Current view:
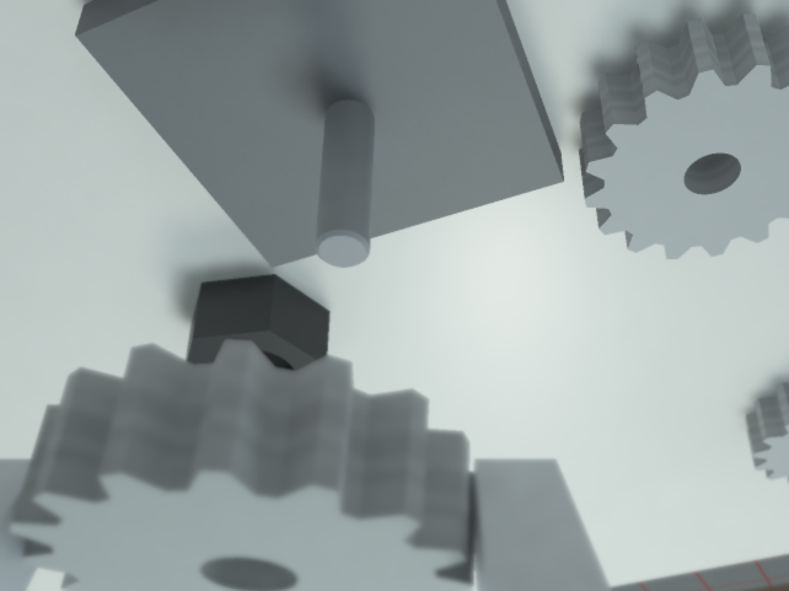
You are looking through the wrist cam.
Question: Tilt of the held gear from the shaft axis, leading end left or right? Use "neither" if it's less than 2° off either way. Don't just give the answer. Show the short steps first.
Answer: Leading end at (266, 464)
10 mm back along its center line: (250, 567)
If it were straight, that would be at (256, 567)
The difference has a component of 5.6 px left
At about 11.92 px/mm, that's 5.6 / 11.92 = 0.5 mm
Its rear end leans asin(0.5 / 10) = 3° that way, so its leading end points right
=> Right
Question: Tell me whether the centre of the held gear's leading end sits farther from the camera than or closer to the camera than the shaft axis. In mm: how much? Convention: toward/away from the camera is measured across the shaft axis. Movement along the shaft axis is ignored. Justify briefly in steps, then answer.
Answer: Leading end at (266, 464), shaft at (342, 252)
Gap along the axis ≈ 41.1 mm
Pushed straight on, it lands at (297, 144)
Its miss has a component of 101.1 px closer to the camera
Scale that way ≈ 5.9 px/mm
Offset = 101.1 / 5.9 = 17.1 mm
=> Closer, 17.1 mm
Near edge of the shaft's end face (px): (344, 235)
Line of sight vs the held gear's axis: 63°
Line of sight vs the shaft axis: 49°
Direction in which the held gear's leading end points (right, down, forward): [0.05, -0.87, 0.49]
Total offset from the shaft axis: 18.3 mm
